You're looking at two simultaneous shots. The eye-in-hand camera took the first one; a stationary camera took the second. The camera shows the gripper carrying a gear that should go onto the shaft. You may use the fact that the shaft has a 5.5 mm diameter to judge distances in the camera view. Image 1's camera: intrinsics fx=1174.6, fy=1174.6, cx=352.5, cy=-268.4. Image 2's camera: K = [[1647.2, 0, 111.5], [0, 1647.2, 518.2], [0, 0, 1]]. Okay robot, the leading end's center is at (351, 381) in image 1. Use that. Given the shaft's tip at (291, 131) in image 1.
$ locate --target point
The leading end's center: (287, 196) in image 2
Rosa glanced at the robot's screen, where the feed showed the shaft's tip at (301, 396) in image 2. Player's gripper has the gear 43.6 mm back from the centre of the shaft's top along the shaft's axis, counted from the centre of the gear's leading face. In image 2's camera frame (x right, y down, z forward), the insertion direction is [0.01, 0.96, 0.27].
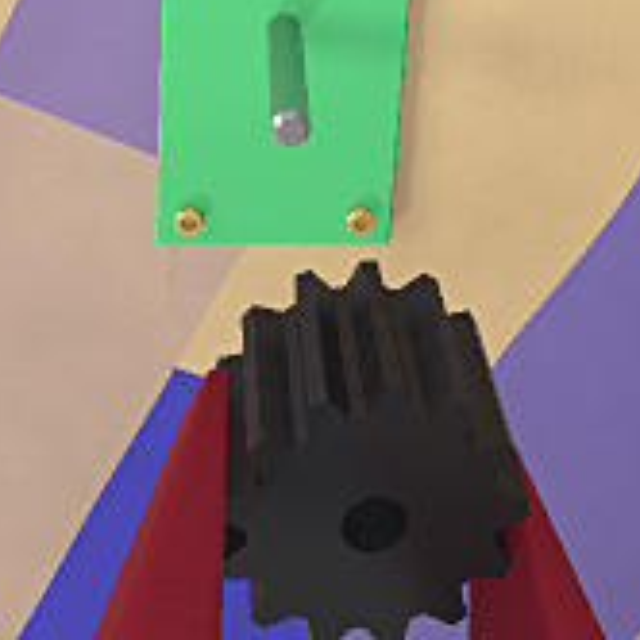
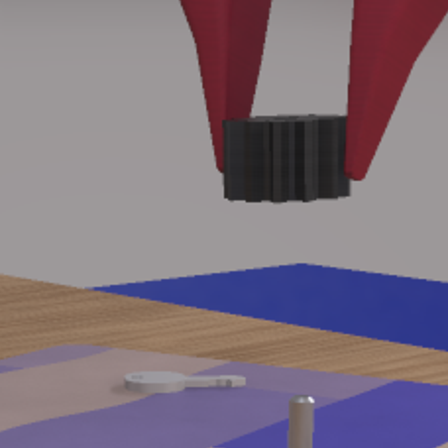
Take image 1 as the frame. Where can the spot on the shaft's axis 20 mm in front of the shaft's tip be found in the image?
(298, 225)
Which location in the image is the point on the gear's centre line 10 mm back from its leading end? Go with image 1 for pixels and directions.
(364, 464)
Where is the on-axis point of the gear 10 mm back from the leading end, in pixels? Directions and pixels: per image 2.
(287, 148)
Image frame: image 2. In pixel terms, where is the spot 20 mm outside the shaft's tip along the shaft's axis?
(303, 306)
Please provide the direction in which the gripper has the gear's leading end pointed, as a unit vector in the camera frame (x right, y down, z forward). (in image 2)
[0.04, 0.96, 0.28]
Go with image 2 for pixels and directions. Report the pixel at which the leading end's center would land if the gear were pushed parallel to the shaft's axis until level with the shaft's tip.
(283, 395)
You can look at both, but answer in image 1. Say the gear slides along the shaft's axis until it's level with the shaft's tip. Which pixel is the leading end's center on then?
(321, 135)
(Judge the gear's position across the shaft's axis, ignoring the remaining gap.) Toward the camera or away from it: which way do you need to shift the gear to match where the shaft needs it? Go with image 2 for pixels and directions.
Toward
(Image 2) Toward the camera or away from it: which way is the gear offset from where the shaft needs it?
Away
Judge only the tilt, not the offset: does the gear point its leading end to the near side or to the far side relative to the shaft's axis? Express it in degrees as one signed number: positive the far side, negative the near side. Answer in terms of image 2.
0.6
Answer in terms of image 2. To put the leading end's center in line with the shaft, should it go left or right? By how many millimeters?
Right, 4 mm
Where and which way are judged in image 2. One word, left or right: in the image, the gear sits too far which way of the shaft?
left
